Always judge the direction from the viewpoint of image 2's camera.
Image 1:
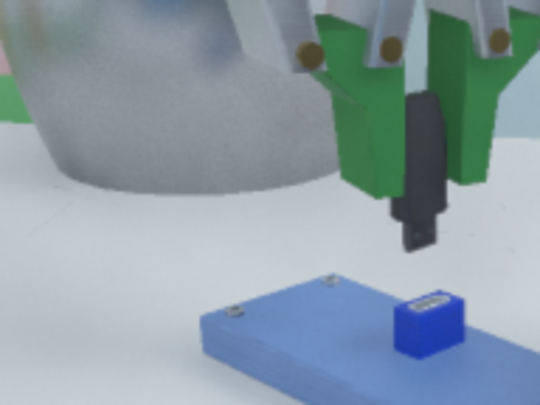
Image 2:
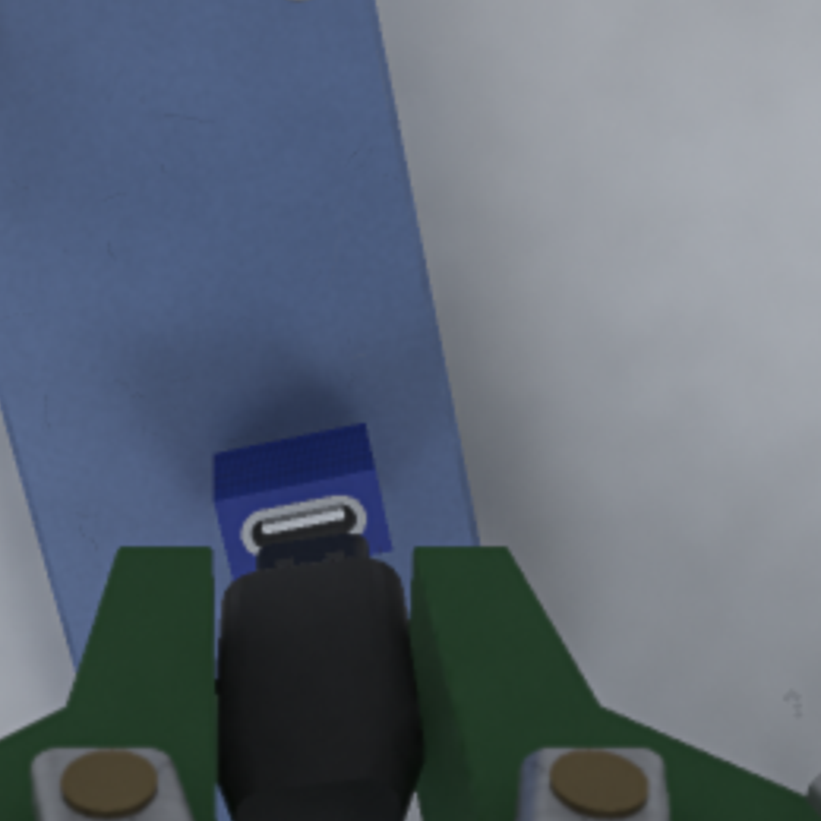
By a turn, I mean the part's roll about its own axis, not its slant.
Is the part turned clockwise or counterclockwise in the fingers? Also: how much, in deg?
counterclockwise, 11°

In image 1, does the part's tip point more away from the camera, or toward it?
away

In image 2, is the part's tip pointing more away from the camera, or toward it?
away
